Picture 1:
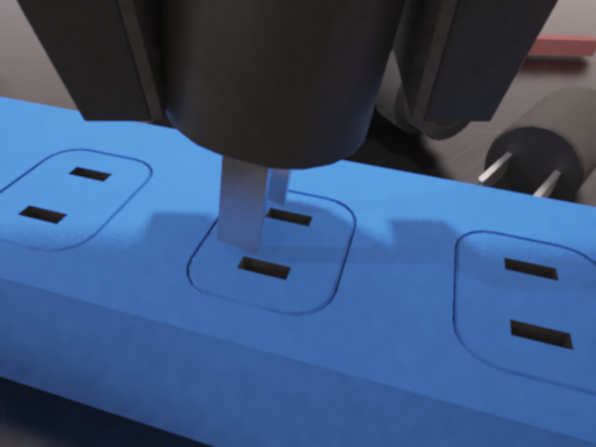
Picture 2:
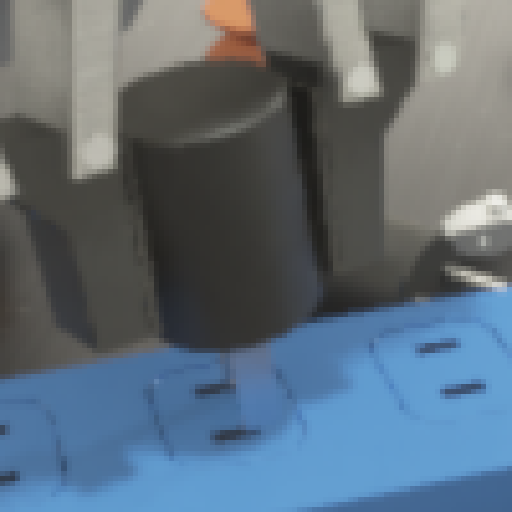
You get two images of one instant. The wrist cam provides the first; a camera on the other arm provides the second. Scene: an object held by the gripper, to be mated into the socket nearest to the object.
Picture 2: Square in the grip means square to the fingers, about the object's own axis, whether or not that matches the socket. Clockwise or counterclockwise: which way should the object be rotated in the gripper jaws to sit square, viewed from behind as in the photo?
Counterclockwise

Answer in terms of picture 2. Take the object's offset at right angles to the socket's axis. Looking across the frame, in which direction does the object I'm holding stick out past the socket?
To the right.

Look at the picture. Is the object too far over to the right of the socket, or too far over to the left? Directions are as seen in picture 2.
right

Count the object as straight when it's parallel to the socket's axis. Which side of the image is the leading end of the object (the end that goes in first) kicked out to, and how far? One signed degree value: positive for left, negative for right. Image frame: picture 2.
-7°
